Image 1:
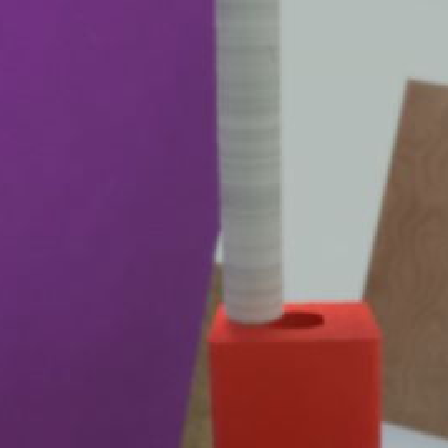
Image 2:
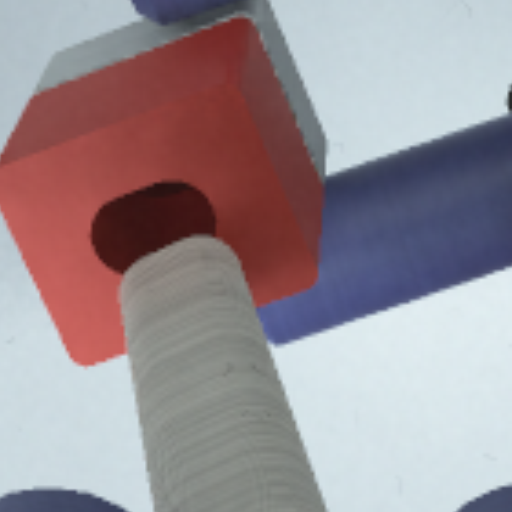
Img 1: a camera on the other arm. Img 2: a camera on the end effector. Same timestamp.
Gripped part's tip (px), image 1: [254, 311]
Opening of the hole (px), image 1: [293, 319]
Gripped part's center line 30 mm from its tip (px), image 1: [248, 15]
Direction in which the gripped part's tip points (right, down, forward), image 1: [0.00, 0.95, 0.32]
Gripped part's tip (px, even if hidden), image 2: [179, 282]
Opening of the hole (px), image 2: [153, 229]
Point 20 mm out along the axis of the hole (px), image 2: [120, 346]
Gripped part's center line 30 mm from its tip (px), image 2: [221, 447]
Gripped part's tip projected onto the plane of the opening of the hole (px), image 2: [181, 276]
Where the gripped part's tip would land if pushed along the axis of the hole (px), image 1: [254, 321]
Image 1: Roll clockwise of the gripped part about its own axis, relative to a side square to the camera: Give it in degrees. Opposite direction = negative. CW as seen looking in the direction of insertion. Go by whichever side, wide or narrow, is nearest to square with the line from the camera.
0
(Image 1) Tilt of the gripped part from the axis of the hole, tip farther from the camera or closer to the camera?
Farther
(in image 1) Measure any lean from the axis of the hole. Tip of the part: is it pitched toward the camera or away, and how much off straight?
Away, 11°
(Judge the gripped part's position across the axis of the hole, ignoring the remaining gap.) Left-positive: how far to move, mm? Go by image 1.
-4 mm
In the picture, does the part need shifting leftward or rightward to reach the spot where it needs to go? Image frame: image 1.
It needs shifting rightward.
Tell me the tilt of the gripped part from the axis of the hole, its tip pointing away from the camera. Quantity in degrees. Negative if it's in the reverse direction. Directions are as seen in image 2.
7
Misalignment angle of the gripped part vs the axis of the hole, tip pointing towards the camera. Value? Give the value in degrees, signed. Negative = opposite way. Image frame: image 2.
-7
